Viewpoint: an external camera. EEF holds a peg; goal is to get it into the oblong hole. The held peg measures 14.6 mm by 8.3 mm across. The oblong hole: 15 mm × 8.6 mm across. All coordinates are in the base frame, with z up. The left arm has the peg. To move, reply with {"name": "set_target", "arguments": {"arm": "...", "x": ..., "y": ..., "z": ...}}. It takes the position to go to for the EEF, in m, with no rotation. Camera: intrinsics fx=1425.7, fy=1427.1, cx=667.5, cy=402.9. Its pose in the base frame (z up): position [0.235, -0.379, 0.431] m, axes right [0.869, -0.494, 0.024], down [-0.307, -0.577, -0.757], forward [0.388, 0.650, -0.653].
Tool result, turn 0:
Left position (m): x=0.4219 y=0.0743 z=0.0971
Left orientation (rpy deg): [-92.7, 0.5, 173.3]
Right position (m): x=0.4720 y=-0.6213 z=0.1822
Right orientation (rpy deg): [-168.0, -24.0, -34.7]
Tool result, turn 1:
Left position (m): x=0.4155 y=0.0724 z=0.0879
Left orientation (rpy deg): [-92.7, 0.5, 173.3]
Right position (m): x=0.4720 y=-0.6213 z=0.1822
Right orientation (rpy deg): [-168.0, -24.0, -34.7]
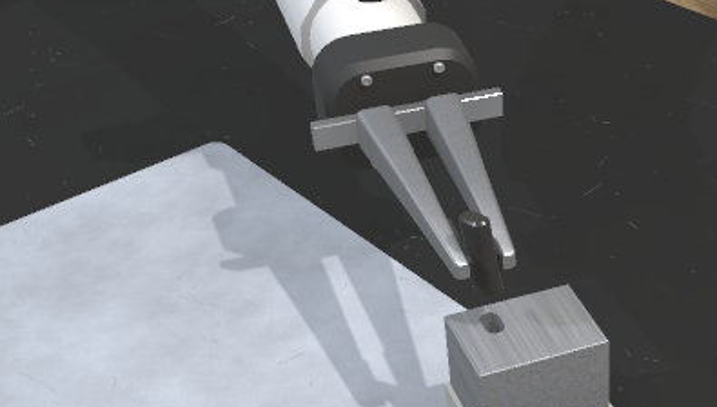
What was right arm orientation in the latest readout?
[-168.0, -24.0, -34.7]
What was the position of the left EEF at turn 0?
x=0.4219 y=0.0743 z=0.0971
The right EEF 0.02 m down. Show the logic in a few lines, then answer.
Now at x=0.4720 y=-0.6213 z=0.1822
Move by x=0.0000 y=0.0000 z=-0.0200
x: 0.4720 + 0.0000 = 0.4720
y: -0.6213 + 0.0000 = -0.6213
z: 0.1822 - 0.0200 = 0.1622
Final answer: {"name": "set_target", "arguments": {"arm": "right", "x": 0.4720, "y": -0.6213, "z": 0.1622}}
